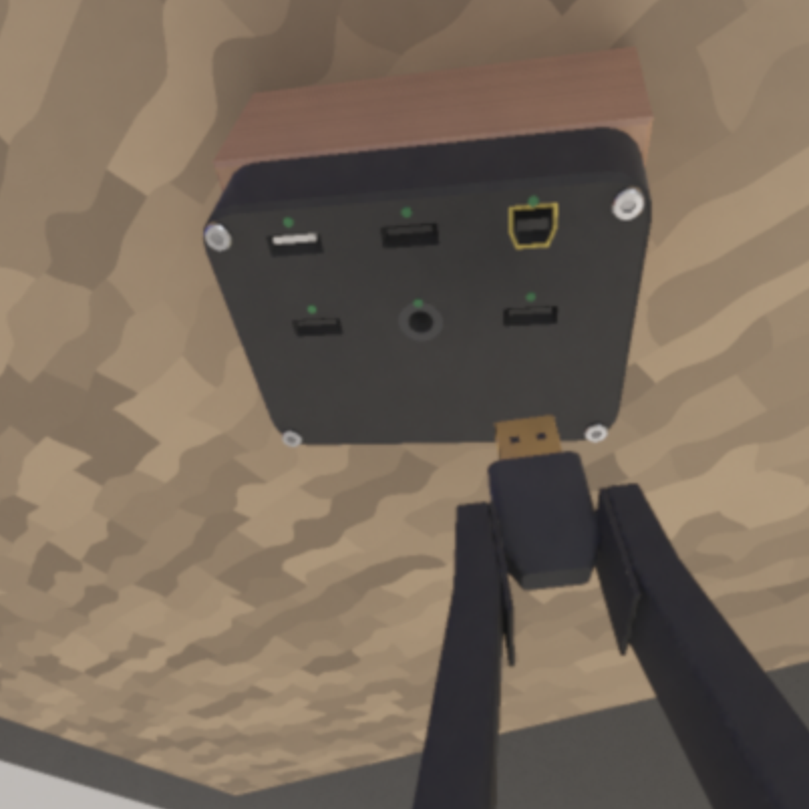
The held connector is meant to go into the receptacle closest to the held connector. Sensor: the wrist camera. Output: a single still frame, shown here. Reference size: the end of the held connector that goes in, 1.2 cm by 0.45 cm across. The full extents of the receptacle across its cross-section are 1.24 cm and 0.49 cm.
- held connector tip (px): x=523, y=425
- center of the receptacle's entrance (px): x=530, y=316
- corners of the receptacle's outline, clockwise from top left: x=503, y=308, x=558, y=305, x=557, y=324, x=503, y=326
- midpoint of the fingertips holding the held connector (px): x=545, y=527
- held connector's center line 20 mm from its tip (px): x=539, y=500
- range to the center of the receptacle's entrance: 16.6 cm
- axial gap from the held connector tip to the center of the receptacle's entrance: 3.33 cm
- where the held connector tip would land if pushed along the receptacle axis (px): x=524, y=327
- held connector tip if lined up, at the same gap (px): x=530, y=414
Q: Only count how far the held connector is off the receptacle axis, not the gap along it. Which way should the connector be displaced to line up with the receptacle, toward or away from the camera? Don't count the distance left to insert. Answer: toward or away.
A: toward
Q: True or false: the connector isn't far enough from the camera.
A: False
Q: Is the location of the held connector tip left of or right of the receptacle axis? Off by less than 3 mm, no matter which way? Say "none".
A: none
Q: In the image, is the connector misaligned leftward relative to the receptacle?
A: Yes
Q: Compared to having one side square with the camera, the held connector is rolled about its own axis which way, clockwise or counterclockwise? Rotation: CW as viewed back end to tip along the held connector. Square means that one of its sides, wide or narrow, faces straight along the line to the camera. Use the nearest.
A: clockwise
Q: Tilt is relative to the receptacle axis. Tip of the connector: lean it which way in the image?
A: Right
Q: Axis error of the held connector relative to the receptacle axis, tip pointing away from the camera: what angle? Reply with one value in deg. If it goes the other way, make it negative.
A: -3
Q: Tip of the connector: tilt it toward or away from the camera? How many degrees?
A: Away, 3°
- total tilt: 9 degrees
